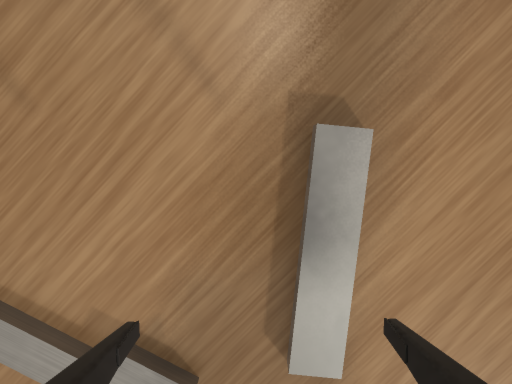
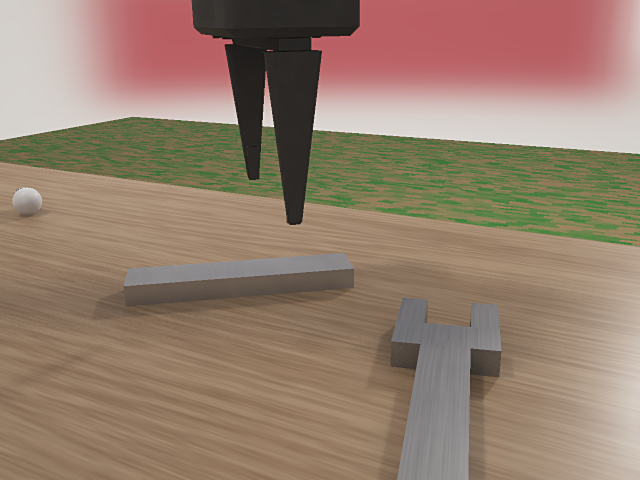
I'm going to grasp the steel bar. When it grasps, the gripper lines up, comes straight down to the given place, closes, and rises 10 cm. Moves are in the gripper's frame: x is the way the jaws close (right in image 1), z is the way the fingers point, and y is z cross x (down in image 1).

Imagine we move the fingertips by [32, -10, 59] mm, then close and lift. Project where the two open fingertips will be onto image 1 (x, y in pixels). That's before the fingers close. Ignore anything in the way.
[230, 261] and [403, 258]

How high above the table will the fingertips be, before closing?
8 mm

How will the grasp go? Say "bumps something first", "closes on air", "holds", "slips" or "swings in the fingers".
holds
